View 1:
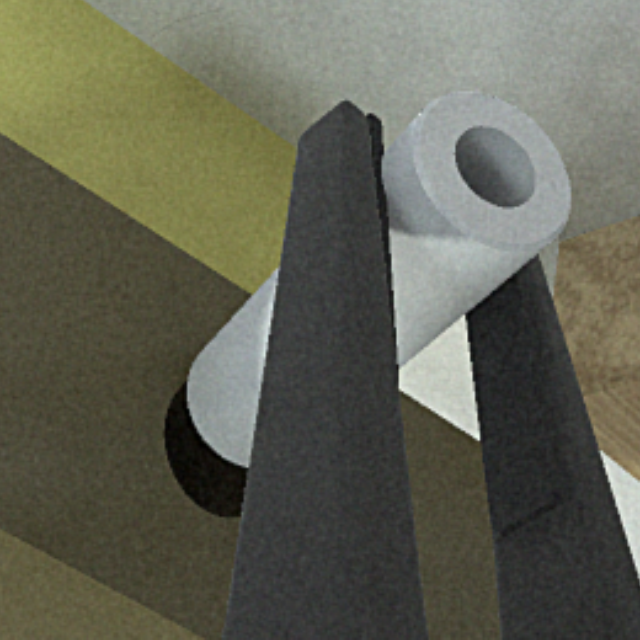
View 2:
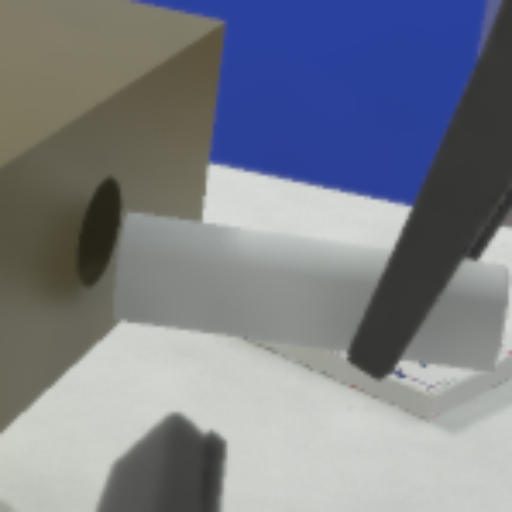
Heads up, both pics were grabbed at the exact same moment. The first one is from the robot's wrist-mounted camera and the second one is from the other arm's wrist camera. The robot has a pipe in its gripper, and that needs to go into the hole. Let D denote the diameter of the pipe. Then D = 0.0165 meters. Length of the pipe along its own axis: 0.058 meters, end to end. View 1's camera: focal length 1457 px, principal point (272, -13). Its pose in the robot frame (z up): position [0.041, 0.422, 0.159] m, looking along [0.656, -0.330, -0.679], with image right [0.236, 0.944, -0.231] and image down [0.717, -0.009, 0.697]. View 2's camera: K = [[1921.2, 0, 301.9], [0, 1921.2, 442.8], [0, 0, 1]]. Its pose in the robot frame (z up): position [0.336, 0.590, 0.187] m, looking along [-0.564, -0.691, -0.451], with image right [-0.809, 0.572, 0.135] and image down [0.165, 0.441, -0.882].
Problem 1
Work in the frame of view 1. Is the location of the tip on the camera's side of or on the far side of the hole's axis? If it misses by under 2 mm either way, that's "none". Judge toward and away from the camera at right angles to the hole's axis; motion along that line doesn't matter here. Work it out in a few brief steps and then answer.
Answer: View 1: tip at (251, 399), hole at (224, 443)
View 2: tip at (121, 266), hole at (99, 232)
Let g be the gap along the axis, d the offset away from view 1's camera, and s the offset downward in view 1
s ≈ -3.4 mm
In view 1 it looks 4.8 mm out along the axis: 0.62 g + 0.78 d + 0.01 s = 4.8
In view 2 it looks 4.4 mm out along the axis: 0.95 g - 0.12 d - 0.3 s = 4.4
Solving: g = 3.9 mm, d = 3.1 mm
So: far side
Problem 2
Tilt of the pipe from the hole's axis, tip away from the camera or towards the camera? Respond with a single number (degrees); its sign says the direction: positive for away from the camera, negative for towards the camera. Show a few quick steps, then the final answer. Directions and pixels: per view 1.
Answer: Tip at (251, 399)
50 mm back along its center line: (453, 206)
If it were straight, that would be at (557, 265)
The difference has a component of 58.7 px towards the camera
At about 6.58 px/mm, that's 58.7 / 6.58 = 8.9 mm
Its rear end leans asin(8.9 / 50) = 10° that way, so its tip points away from the camera
So: 10
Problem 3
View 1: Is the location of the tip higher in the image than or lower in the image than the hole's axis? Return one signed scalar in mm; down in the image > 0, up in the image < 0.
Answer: -3.4
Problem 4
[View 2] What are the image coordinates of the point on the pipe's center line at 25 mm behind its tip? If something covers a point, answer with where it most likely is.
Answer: (285, 289)
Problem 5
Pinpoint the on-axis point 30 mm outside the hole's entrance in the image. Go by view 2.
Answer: (288, 278)
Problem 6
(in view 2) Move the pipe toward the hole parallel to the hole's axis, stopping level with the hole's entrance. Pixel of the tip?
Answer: (97, 260)
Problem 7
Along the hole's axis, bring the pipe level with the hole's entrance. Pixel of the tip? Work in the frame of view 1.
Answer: (232, 408)
